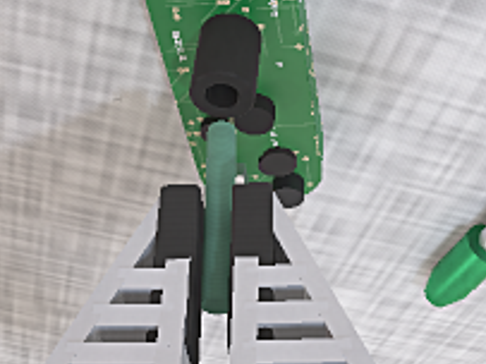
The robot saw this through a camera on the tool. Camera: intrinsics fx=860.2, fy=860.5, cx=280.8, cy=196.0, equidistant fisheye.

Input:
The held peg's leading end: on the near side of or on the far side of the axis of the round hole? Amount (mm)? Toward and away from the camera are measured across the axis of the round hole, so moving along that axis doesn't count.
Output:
far side, 4.1 mm

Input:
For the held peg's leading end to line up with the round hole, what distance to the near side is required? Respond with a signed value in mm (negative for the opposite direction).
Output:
4.1

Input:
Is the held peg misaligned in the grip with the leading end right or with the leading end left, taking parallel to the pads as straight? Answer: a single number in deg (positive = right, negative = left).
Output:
-1

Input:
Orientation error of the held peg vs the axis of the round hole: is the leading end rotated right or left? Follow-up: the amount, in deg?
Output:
left, 4°

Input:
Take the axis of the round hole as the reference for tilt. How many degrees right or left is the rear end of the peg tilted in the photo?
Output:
4° right.

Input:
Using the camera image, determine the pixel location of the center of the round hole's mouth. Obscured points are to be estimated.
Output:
[222, 97]

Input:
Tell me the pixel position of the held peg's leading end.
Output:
[221, 130]

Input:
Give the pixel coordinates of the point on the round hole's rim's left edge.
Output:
[205, 94]

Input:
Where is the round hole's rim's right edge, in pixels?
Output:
[239, 99]

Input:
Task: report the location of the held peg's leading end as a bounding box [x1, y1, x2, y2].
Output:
[207, 121, 236, 140]

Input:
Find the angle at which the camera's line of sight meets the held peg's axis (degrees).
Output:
48°

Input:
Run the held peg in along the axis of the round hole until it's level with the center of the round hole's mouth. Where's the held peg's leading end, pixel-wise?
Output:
[223, 115]

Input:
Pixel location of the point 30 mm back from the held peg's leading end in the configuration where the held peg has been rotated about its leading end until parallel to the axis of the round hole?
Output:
[200, 294]

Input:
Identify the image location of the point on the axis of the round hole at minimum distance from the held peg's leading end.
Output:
[219, 112]
